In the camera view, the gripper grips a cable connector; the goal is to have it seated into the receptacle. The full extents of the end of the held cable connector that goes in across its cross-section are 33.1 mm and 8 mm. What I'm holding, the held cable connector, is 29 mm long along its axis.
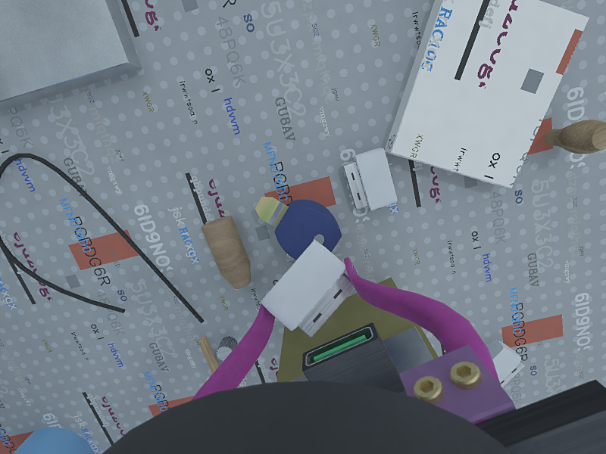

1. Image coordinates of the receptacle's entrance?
(338, 346)
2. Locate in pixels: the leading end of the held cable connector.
(333, 309)
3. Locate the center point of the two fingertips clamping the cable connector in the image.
(309, 284)
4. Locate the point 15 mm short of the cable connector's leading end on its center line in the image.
(310, 289)
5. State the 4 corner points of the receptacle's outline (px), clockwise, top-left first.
(307, 354), (369, 326), (372, 337), (306, 366)
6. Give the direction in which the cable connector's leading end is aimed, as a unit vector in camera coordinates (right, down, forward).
[0.75, 0.66, -0.01]
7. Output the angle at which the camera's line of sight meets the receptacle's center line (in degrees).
55.9 deg
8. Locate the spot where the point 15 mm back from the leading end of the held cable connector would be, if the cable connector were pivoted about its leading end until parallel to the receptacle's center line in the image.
(319, 284)
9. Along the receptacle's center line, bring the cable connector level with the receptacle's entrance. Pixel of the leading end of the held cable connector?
(346, 333)
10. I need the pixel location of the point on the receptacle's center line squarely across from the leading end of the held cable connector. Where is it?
(324, 322)
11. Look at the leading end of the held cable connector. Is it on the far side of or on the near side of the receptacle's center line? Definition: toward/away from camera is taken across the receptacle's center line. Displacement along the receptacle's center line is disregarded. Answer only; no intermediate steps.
far side
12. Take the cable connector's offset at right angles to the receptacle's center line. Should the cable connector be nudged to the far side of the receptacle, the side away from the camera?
No
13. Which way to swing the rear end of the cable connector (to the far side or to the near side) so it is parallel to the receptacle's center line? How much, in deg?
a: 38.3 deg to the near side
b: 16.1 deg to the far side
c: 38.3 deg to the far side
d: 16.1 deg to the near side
d
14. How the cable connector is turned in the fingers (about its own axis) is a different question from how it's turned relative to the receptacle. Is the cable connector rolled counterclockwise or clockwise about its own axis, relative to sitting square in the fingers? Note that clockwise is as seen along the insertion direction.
counterclockwise
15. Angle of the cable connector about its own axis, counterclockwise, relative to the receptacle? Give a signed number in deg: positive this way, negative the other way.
10.8
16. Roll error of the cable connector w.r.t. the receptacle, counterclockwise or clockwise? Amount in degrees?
counterclockwise, 10.8 deg
